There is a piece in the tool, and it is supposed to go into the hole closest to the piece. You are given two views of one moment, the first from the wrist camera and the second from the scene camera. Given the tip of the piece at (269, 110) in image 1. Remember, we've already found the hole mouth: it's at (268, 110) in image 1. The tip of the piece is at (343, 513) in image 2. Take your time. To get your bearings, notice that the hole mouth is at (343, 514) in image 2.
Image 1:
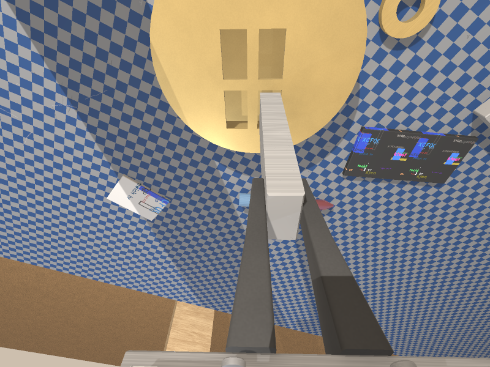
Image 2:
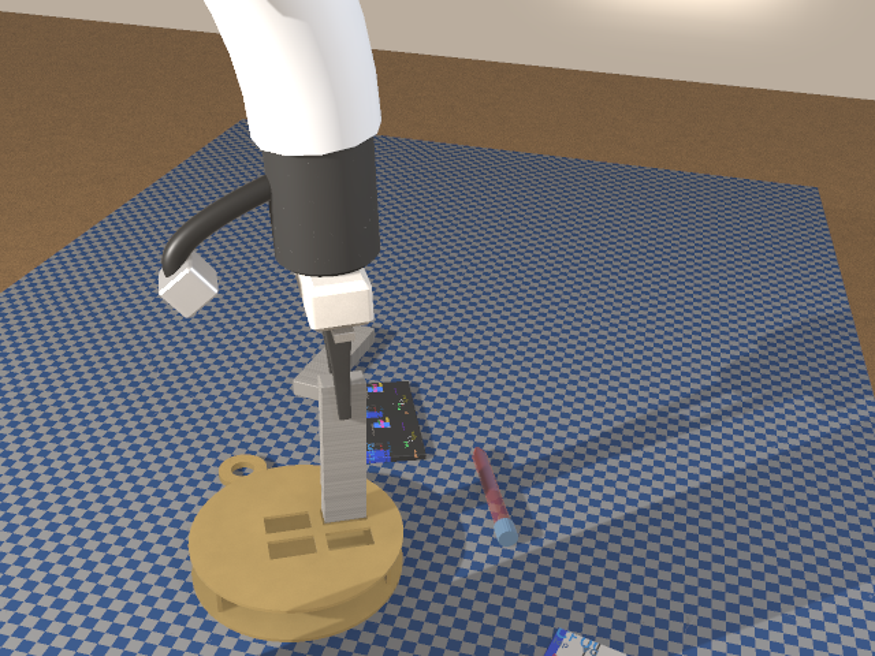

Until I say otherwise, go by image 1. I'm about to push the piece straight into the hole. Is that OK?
Yes. It's lined up and straight, so slide it straight in.
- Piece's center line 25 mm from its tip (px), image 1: (271, 125)
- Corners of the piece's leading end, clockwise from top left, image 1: (260, 93), (279, 93), (276, 126), (260, 127)
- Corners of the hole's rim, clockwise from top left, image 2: (319, 509), (363, 503), (368, 519), (323, 525)
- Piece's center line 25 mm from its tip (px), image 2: (343, 486)
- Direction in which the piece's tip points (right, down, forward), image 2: [-0.04, 0.86, 0.50]
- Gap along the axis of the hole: 0 mm
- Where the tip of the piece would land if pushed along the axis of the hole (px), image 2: (343, 514)
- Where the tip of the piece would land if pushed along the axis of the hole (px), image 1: (269, 110)
